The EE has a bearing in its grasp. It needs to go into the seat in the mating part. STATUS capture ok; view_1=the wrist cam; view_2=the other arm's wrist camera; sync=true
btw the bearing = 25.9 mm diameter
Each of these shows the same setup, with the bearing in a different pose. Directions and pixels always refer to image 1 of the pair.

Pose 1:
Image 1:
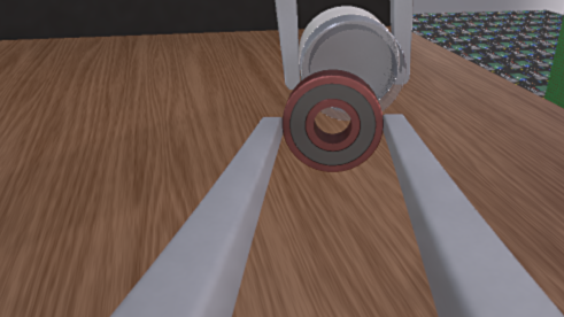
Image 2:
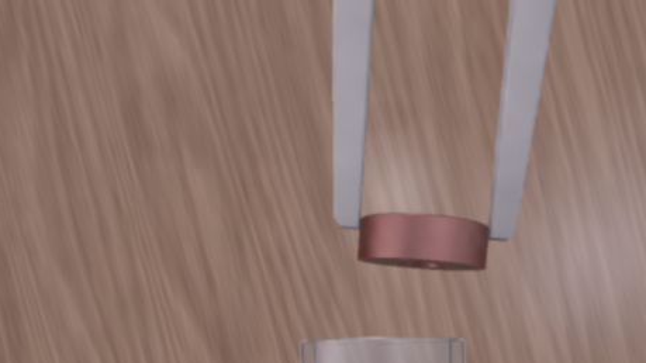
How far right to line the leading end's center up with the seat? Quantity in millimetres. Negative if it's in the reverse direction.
+9.6

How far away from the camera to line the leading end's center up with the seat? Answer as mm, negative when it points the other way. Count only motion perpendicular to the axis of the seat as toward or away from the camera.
-4.4

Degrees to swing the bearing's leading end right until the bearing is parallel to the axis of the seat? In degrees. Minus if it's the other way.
-3
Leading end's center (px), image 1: (332, 116)
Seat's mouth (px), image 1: (353, 73)
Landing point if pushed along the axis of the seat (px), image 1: (327, 96)

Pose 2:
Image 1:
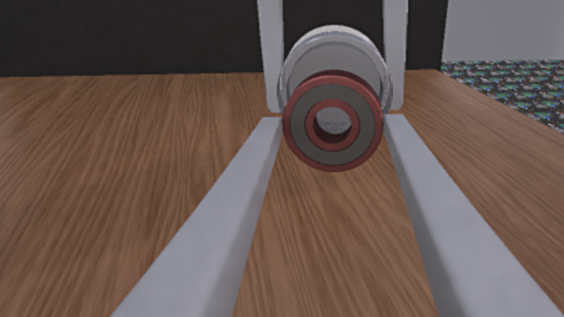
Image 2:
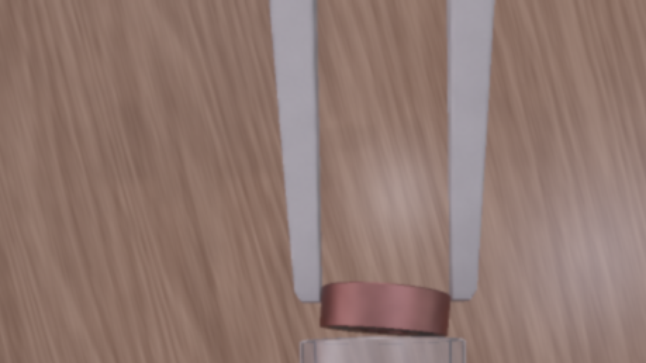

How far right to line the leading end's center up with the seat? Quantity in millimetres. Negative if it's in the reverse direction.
+0.1

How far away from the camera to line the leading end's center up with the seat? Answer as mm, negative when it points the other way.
-5.9

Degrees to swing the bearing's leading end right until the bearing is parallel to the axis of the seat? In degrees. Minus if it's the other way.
-5
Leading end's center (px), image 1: (334, 116)
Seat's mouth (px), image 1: (334, 93)
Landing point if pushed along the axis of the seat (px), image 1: (334, 114)

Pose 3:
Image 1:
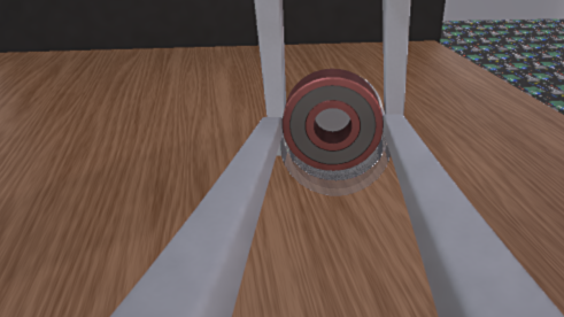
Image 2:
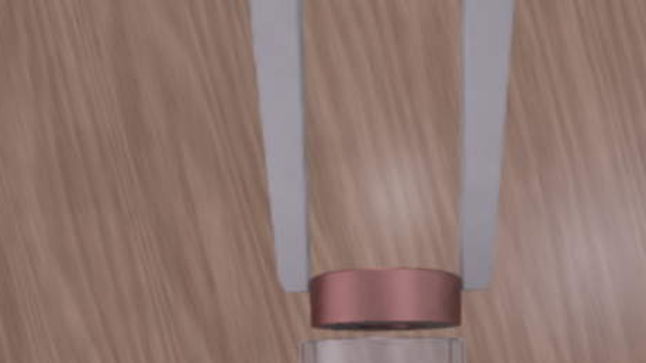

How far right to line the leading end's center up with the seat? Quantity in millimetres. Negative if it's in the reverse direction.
+0.8

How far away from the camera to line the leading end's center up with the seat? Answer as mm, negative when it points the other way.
+11.0

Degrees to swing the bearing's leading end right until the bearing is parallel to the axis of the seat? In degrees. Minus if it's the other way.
0
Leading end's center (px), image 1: (332, 114)
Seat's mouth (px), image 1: (336, 148)
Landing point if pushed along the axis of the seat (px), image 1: (332, 111)
